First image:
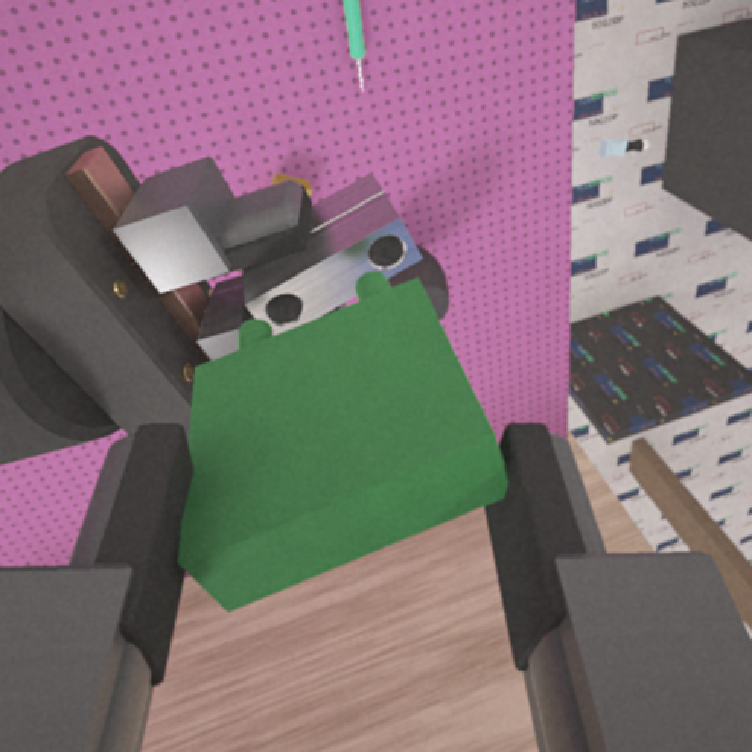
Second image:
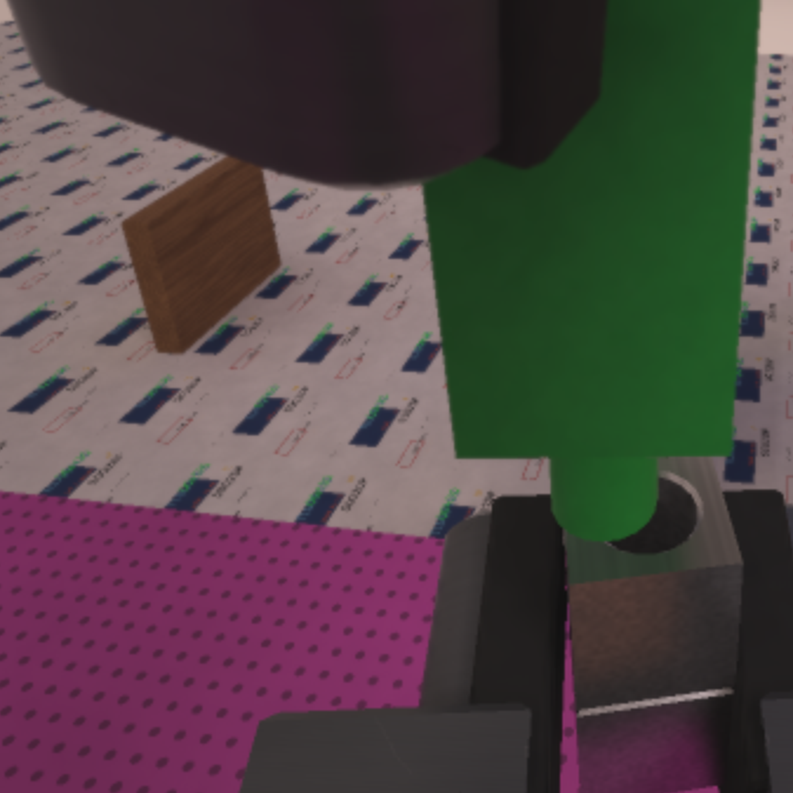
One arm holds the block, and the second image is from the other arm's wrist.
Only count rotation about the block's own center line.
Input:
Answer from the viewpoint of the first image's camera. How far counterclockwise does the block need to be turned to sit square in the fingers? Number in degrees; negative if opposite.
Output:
-22
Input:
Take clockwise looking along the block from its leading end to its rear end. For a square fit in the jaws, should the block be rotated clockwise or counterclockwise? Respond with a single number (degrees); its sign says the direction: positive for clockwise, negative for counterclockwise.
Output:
-22
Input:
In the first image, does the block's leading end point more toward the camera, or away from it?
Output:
away
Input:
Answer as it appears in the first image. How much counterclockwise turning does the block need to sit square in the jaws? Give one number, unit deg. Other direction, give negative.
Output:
-22
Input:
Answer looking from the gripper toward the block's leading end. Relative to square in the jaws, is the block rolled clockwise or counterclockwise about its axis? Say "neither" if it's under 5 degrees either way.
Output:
counterclockwise
